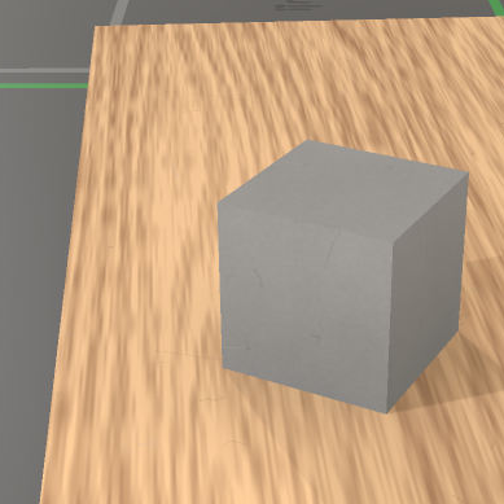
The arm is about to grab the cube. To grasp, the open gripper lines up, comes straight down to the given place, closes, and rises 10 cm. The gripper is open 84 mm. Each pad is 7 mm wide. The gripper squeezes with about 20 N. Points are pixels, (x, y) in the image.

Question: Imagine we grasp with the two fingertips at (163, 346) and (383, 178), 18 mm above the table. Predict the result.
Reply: It's held firmly, and lifts cleanly.
